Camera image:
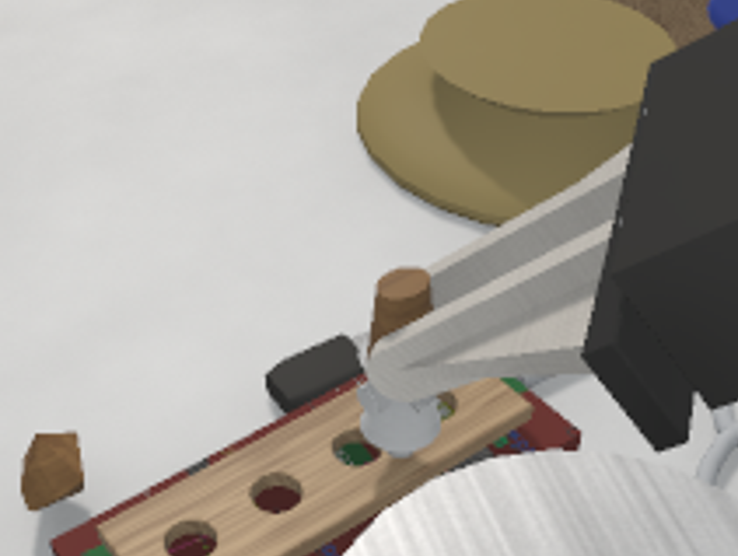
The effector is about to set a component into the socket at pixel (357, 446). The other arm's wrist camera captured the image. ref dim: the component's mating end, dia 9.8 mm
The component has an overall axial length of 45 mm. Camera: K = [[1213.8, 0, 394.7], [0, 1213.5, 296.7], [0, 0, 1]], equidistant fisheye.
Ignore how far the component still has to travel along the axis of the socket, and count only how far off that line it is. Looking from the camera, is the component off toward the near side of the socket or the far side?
Near side

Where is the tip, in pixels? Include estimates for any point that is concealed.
(400, 446)

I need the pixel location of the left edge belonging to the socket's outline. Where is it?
(332, 446)

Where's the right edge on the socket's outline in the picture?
(382, 446)

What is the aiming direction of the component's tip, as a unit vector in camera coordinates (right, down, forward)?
[-0.01, 0.76, 0.65]

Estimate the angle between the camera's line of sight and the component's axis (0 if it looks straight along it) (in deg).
42.5 degrees

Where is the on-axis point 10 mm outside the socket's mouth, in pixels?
(356, 414)

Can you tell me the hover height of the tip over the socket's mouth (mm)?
2.6 mm

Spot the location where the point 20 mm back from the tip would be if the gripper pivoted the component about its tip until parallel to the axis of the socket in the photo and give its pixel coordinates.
(401, 378)

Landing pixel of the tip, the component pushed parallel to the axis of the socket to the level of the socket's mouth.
(400, 455)
